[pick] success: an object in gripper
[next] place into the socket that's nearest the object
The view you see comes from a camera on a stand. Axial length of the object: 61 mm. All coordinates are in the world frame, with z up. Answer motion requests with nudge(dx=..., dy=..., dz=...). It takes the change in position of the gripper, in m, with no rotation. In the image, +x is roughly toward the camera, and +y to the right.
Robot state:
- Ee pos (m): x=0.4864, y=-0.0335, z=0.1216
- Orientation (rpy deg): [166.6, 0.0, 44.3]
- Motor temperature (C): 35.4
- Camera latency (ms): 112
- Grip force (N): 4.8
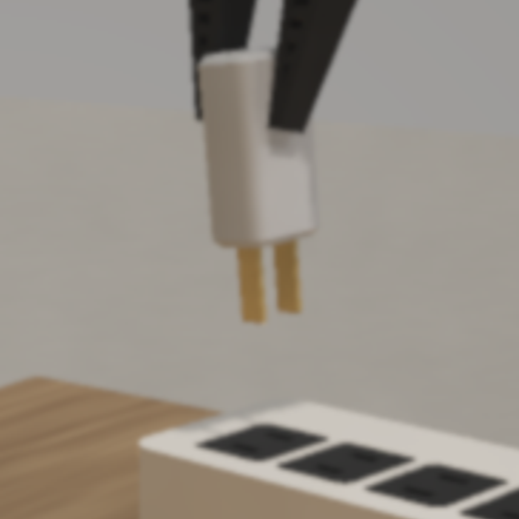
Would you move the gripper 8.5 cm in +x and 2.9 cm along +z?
nudge(dx=0.0850, dy=0.0000, dz=0.0290)
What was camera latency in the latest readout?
112 ms
